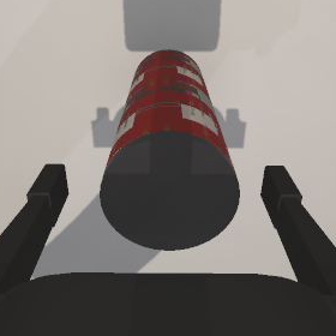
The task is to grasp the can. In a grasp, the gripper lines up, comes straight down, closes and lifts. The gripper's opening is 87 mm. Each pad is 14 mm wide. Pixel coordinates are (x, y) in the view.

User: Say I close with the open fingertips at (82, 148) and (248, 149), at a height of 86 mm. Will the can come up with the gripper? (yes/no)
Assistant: yes
